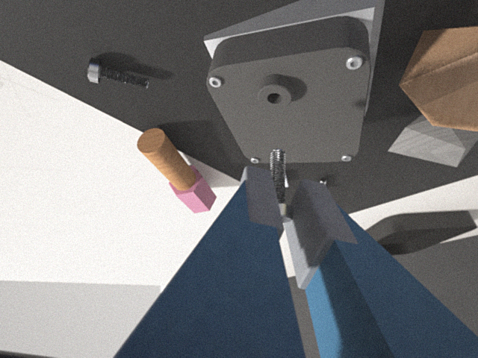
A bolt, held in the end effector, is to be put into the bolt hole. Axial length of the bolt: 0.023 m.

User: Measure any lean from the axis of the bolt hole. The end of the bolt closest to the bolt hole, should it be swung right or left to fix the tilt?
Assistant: It should be swung right.

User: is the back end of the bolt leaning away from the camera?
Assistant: yes

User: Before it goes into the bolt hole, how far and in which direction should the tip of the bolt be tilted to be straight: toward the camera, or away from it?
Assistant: 3° away from the camera

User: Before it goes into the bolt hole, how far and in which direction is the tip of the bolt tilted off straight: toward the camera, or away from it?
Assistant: 3° toward the camera

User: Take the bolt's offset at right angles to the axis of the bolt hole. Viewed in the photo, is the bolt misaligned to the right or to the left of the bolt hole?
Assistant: Right

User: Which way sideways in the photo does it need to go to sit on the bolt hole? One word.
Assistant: left
